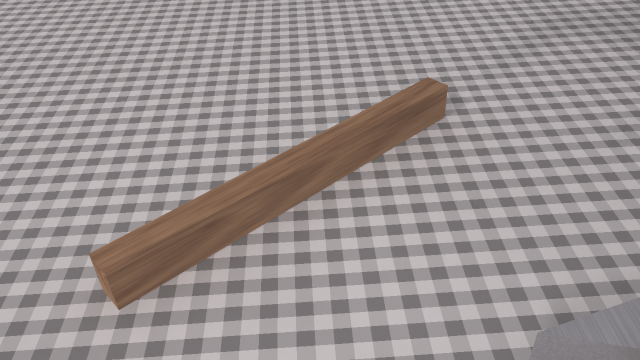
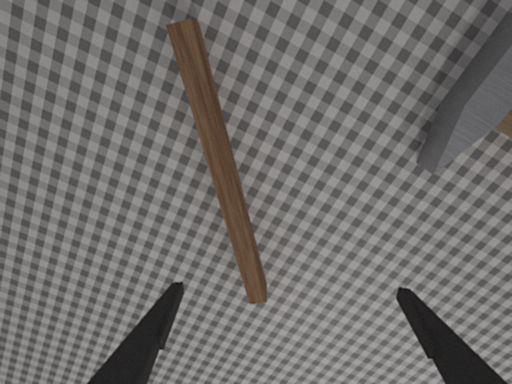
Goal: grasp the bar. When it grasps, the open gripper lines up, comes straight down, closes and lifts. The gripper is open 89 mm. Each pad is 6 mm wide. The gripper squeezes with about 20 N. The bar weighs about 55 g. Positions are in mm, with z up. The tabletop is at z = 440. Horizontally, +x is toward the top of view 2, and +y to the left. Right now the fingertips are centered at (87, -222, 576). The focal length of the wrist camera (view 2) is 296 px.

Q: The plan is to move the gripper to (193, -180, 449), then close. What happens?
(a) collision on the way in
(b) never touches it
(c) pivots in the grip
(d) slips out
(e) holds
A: e

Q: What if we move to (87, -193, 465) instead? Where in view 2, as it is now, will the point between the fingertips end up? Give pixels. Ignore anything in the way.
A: (241, 185)

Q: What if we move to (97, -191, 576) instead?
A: (213, 267)
